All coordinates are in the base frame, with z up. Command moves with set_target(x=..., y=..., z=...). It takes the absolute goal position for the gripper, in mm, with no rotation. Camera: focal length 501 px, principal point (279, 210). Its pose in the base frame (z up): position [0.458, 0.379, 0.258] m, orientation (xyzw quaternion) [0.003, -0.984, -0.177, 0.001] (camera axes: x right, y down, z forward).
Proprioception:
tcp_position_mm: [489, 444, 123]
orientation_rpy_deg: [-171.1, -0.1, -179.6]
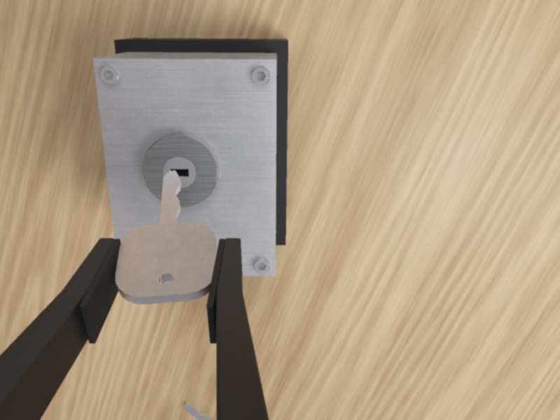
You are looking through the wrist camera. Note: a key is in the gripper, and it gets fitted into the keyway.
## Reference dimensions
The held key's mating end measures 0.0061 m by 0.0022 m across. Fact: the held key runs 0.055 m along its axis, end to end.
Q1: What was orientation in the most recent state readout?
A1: [-171.1, -0.1, -179.6]
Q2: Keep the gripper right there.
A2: set_target(x=489, y=444, z=123)
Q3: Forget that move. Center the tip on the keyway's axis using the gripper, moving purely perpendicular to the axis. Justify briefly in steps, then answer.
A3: Now at [489, 444, 123]
Move by [0, 3, 0]
x: 489 + 0 = 489
y: 444 + 3 = 447
z: 123 + 0 = 123
Answer: set_target(x=489, y=447, z=123)
